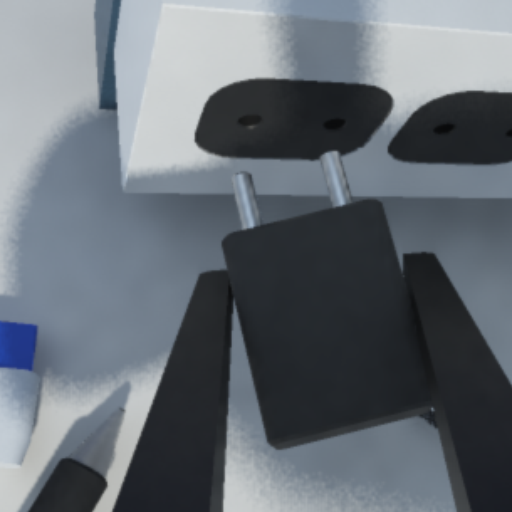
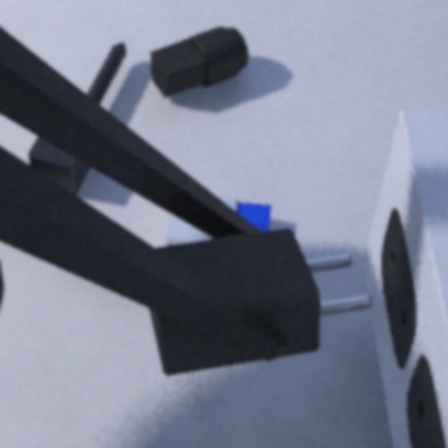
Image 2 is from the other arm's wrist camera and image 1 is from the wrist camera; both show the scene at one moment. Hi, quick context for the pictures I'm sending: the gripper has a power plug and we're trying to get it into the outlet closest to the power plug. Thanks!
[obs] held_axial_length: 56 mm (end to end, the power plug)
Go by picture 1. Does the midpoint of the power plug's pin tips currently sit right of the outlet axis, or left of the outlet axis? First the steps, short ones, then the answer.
Tip at [284, 164], outlet at [293, 123]
Gap along the axis ≈ 10.0 mm
Pushed straight in, it lands at [279, 122]
Its miss has a component of 13.3 px left
Scale that way ≈ 4.68 px/mm
Offset = 13.3 / 4.68 = 2.8 mm
Answer: left
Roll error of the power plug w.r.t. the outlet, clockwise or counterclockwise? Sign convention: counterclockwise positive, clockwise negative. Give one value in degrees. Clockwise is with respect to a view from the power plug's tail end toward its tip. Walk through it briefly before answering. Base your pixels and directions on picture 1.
Across its tip, its midline runs from [231, 177] to [338, 151]
Matched to the outlet, that would run from [232, 169] to [335, 159]
So it's rolled about 20° counterclockwise
Answer: 20
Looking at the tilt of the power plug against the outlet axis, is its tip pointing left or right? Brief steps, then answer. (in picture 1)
Tip at [284, 164]
50 mm back along its center line: [345, 397]
If it were straight, that would be at [315, 400]
The difference has a component of 30.0 px right
At about 5.21 px/mm, that's 30.0 / 5.21 = 5.8 mm
Its tail end leans asin(5.8 / 50) = 7° that way, so its tip points left
Answer: left
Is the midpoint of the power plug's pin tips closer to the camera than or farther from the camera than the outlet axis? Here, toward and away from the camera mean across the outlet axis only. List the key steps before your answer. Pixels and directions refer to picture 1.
Picture 1: tip at [284, 164], outlet at [293, 123]
Picture 2: tip at [359, 279], outlet at [397, 288]
Let g be the gap along the axis, d the offset away from picture 1's camera, and s the offset to the right in picture 1
s ≈ -2.8 mm
In picture 1 it looks 8.1 mm out along the axis: 0.87 g + 0.49 d = 8.1
In picture 2 it looks -2.7 mm across the axis (down is positive): 0.8 d + 0.6 s = -2.7
Solving: g = 10.0 mm, d = -1.3 mm
Answer: closer
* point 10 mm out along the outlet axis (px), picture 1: [298, 165]
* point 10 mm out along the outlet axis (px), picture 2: [361, 289]
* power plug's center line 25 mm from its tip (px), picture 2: [269, 293]
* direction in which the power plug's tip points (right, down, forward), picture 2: [0.98, -0.14, 0.17]
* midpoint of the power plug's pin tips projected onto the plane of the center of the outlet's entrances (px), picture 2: [396, 278]
